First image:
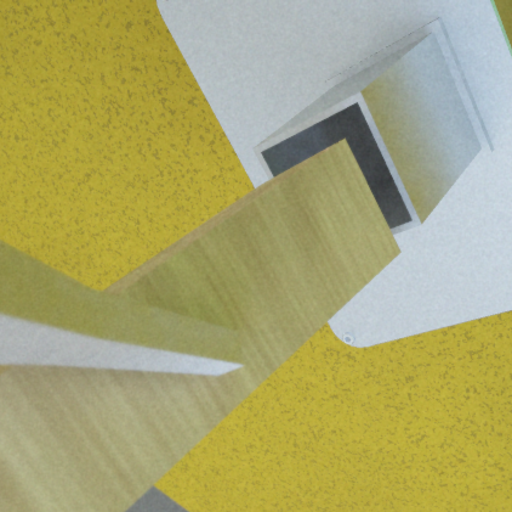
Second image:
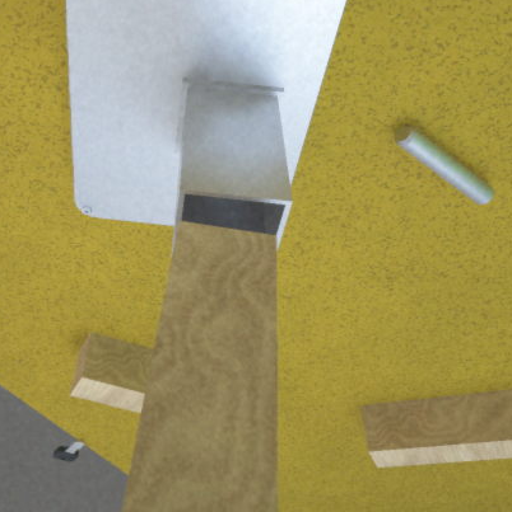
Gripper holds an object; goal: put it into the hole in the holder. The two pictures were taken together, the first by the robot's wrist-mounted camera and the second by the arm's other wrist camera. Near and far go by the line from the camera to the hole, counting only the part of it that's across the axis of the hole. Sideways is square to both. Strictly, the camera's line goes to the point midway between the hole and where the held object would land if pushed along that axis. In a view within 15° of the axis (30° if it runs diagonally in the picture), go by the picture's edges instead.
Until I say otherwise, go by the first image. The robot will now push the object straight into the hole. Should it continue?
Not yet. Tilt the object's tail end 5° down in the image and 4° toward the camera, pivoting on its leading end. Turn it 3° clockwise, as seen from its tail end. Shift the object 4.0 mm up in the image and 2.3 mm toward the camera. Then push it straight in.

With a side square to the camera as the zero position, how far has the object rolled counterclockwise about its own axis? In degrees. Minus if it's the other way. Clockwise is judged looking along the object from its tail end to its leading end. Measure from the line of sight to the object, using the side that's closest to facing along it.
-11
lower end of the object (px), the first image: (328, 217)
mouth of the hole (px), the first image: (334, 185)
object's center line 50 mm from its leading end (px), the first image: (191, 325)
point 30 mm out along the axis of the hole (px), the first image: (273, 245)
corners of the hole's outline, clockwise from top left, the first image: (260, 152), (357, 101), (412, 220), (315, 256)
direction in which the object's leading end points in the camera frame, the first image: [0.57, -0.57, 0.59]
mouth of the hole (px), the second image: (228, 230)
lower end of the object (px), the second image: (223, 260)
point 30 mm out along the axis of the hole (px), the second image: (230, 333)
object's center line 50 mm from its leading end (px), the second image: (203, 462)
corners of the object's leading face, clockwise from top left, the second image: (178, 220), (276, 235), (265, 296), (175, 281)
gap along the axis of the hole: 6.6 mm
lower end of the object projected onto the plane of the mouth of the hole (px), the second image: (223, 240)
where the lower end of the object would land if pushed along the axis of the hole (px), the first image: (340, 204)
